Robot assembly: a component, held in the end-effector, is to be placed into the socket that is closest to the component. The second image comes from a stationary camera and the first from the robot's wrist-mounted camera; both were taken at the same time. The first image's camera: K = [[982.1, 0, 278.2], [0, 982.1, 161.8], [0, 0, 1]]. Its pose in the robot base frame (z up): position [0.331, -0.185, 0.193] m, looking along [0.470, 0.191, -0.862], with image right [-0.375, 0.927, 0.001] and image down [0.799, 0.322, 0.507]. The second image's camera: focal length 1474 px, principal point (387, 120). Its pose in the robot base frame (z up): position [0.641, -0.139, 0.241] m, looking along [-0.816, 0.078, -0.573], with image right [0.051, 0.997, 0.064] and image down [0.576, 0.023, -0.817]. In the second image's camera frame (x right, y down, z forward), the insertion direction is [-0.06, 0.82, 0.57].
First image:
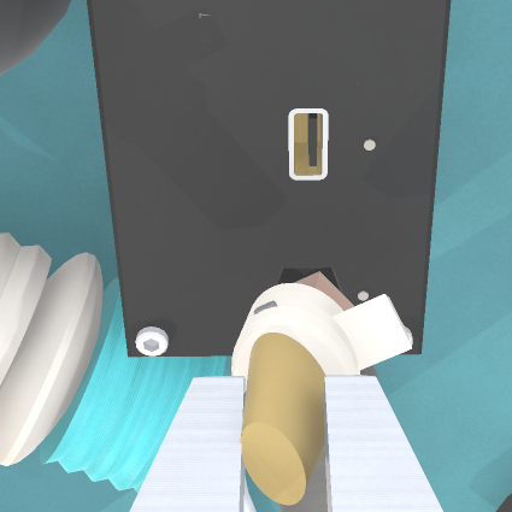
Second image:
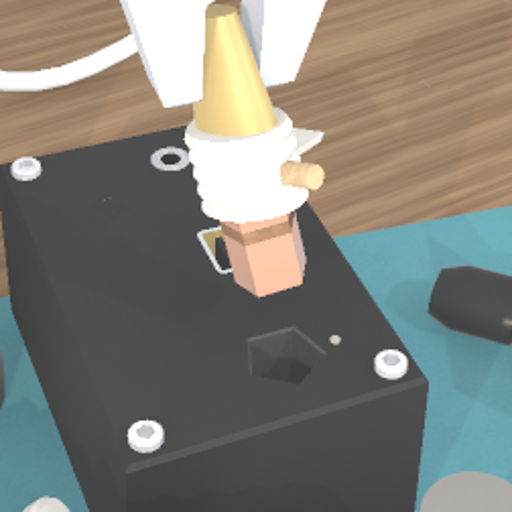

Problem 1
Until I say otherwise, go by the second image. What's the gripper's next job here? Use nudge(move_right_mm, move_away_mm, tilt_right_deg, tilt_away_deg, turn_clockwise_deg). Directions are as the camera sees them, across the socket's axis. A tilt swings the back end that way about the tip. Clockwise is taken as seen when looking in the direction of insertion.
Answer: nudge(2.3, -7.0, 14, -14, 28)
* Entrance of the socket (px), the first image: (307, 295)
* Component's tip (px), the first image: (313, 308)
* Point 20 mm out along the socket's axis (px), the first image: (310, 367)
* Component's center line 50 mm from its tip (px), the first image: (276, 449)
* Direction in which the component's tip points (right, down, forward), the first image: [0.13, -0.21, 0.97]
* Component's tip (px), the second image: (274, 278)
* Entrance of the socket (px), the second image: (283, 355)
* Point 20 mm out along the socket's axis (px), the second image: (286, 275)
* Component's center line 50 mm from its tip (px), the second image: (213, 30)
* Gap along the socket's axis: 13.1 mm
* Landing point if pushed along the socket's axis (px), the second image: (272, 329)
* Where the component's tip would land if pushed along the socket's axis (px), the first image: (311, 264)
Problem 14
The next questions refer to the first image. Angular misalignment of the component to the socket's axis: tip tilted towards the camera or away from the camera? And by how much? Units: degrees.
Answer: Away, 18.4°
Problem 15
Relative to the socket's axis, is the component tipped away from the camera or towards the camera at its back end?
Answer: Towards
